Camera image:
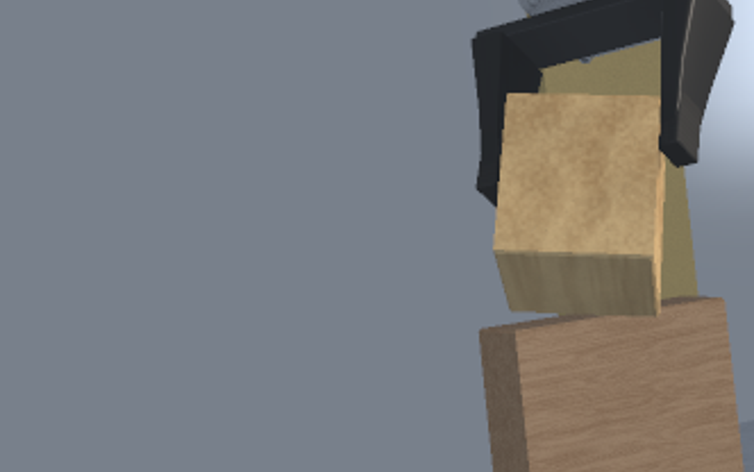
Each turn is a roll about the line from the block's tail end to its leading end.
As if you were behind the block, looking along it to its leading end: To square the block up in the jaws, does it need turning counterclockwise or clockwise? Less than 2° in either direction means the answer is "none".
clockwise
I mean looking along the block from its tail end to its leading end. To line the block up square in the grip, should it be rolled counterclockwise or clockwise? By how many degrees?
27.0° clockwise
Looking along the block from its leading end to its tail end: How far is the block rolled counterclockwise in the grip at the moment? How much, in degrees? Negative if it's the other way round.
-27.0
